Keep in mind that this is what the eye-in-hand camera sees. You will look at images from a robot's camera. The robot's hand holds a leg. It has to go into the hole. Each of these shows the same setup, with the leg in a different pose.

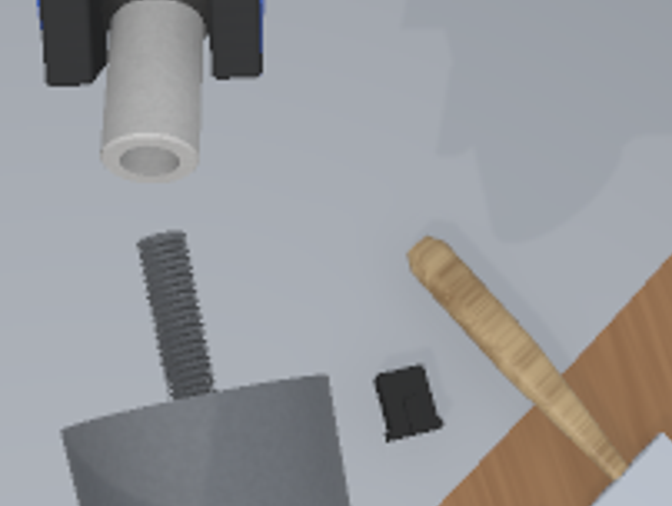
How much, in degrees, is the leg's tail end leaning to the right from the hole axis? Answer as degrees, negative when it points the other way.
+13.5
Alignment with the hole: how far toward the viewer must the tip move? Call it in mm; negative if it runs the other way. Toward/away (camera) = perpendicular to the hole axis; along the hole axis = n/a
-3.0
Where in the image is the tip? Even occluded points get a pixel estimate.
[161, 237]

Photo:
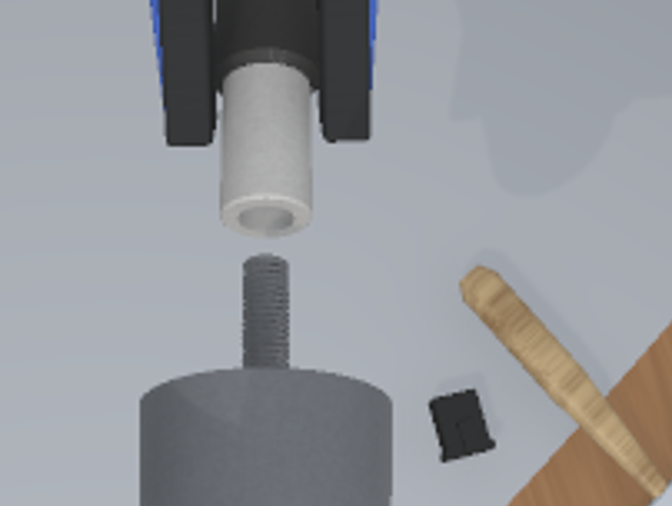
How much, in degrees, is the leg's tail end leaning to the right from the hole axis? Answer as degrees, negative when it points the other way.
0.0
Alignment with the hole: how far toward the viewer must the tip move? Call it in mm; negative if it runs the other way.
0.0
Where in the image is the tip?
[266, 264]

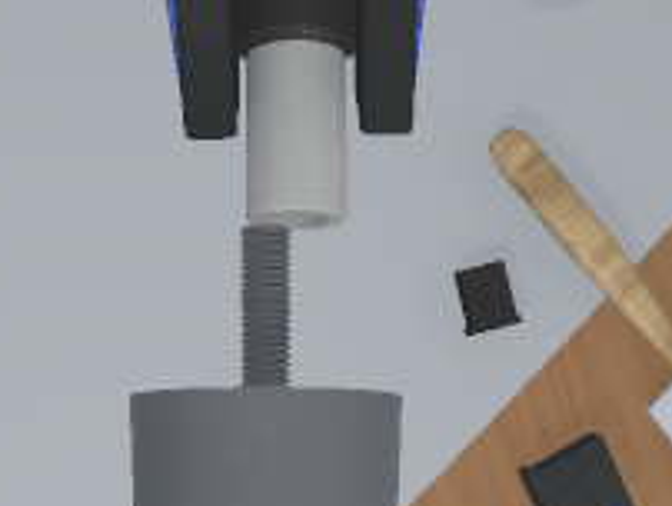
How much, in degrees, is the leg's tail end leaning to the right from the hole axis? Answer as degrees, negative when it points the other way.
-0.1
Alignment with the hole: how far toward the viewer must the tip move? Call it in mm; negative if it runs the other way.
-2.9
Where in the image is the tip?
[266, 228]

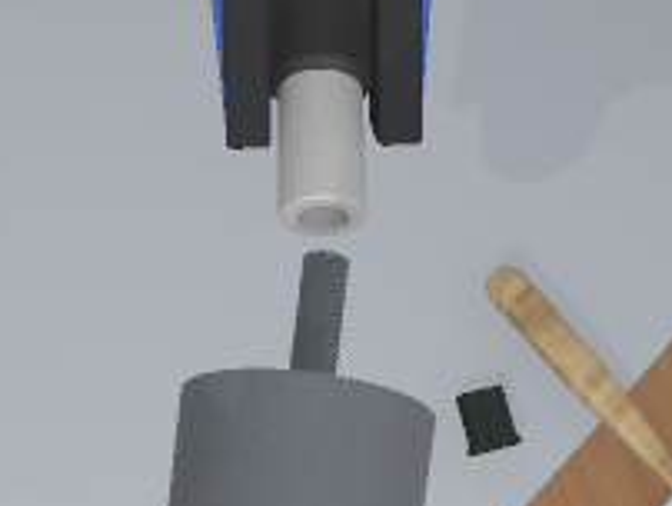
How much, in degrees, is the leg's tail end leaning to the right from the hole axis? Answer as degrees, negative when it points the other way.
-7.5
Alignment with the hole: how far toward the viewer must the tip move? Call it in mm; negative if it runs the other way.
-8.7
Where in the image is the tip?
[326, 259]

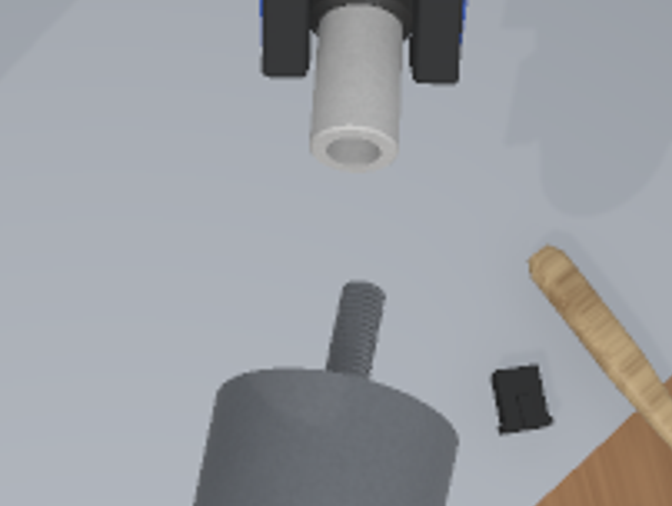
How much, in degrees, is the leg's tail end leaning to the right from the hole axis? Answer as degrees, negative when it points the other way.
-7.3
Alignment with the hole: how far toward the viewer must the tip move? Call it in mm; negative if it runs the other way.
+5.2
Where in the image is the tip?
[364, 291]
